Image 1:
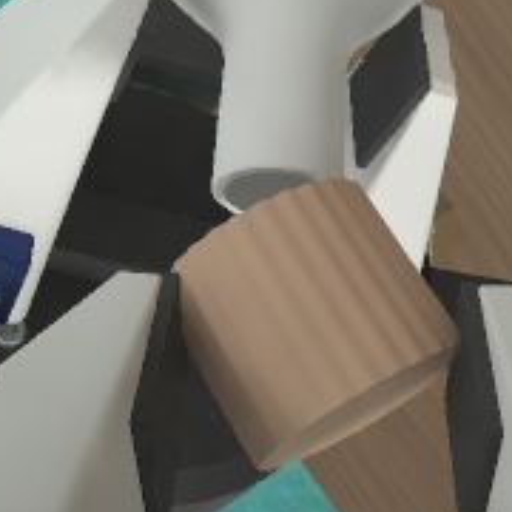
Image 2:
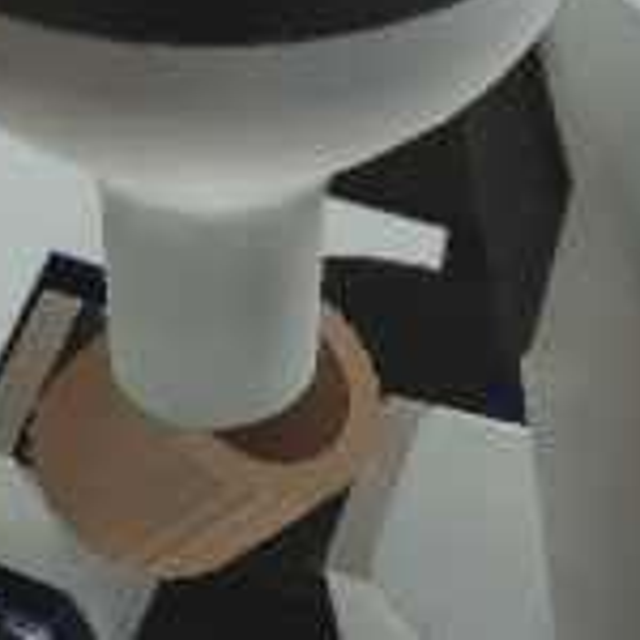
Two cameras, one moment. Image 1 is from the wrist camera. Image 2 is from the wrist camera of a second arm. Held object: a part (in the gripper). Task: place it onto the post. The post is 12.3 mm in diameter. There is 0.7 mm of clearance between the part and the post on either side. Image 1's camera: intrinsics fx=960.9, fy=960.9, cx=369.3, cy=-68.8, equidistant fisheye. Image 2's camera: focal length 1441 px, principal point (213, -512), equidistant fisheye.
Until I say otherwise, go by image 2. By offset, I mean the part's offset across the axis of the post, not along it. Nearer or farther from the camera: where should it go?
nearer
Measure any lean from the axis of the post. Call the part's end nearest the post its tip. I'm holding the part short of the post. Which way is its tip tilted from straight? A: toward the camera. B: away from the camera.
A
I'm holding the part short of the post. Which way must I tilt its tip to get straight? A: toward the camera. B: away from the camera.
B
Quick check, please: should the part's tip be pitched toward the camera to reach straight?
No
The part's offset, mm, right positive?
3 mm
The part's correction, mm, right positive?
-3 mm
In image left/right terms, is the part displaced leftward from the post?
No
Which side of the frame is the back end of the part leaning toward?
Left
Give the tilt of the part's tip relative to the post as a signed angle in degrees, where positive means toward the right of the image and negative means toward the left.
+30°
